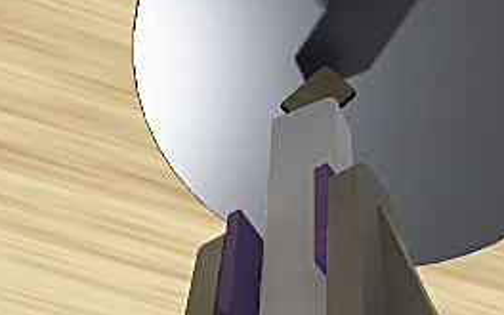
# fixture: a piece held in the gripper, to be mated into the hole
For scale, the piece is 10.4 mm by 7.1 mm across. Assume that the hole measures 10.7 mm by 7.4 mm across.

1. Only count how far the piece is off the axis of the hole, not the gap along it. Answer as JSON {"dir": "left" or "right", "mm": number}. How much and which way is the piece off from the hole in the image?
{"dir": "left", "mm": 1.1}
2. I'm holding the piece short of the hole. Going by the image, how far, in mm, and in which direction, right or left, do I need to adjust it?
1.1 mm, right
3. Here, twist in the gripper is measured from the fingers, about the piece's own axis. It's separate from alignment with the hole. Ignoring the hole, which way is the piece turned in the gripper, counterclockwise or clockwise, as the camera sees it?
It's turned clockwise in the gripper.
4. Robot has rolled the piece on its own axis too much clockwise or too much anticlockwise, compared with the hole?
clockwise
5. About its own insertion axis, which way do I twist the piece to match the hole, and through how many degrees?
Counterclockwise, through 20.8 degrees.
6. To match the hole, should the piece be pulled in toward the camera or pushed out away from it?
Pushed out
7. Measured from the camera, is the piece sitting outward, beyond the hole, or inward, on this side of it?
Inward
